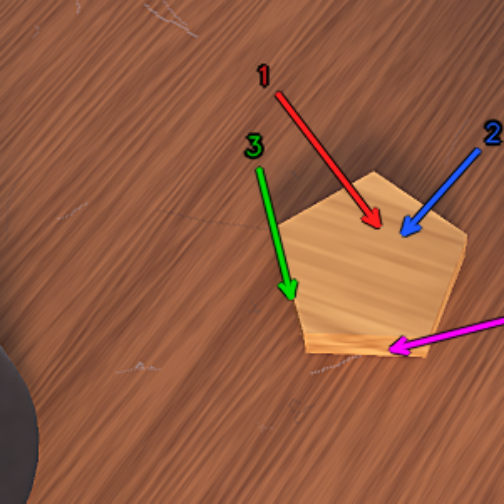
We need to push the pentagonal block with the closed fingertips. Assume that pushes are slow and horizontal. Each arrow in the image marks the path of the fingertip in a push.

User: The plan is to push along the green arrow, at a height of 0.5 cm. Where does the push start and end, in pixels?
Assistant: From (259, 169) to (290, 296)

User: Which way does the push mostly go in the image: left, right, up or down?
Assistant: down

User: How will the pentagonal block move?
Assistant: It slides, and turns counterclockwise by about 50° (seen from above).
